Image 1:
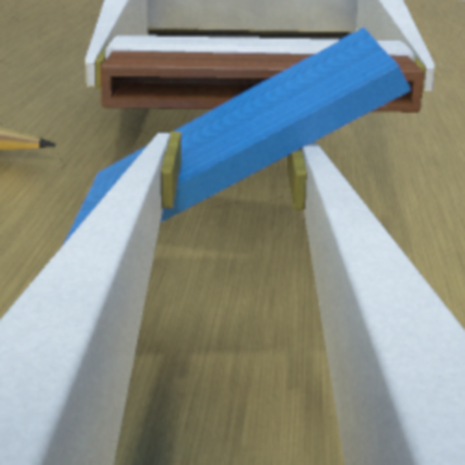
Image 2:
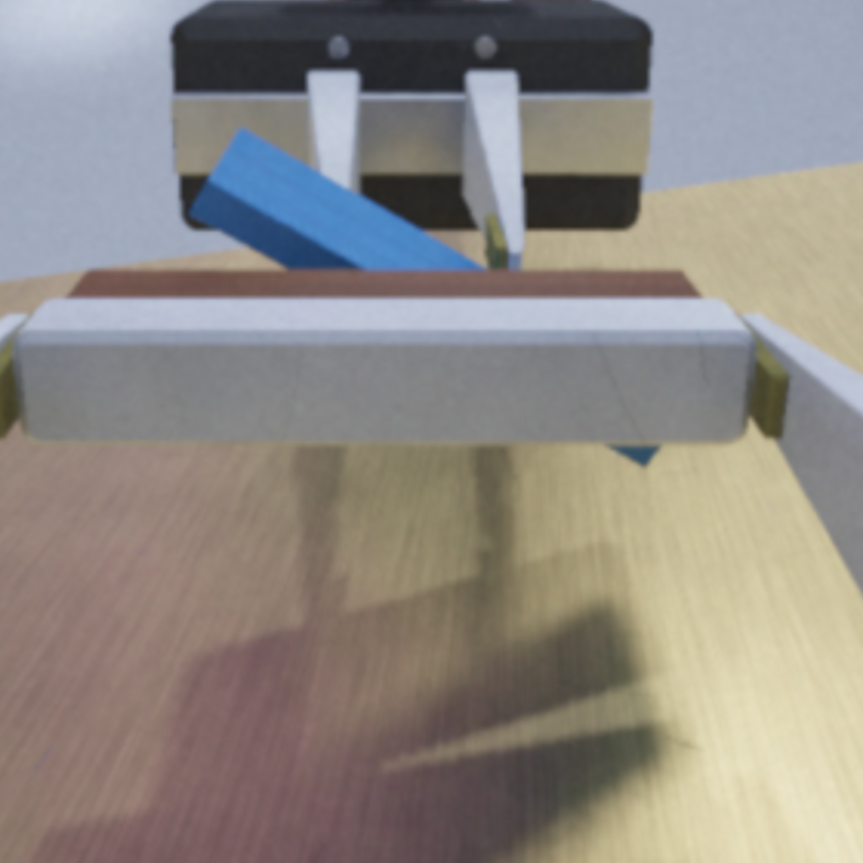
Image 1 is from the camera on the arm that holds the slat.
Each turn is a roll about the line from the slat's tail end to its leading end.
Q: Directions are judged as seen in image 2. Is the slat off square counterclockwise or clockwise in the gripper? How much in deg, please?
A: clockwise, 31°

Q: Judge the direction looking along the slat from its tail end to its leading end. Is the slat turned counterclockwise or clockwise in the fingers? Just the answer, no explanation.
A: counterclockwise

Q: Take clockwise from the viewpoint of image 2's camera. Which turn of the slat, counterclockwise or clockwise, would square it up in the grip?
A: counterclockwise

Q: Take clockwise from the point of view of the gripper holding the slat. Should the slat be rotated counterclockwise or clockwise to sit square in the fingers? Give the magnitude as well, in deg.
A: clockwise, 31°

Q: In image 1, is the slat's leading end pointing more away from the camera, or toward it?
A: away
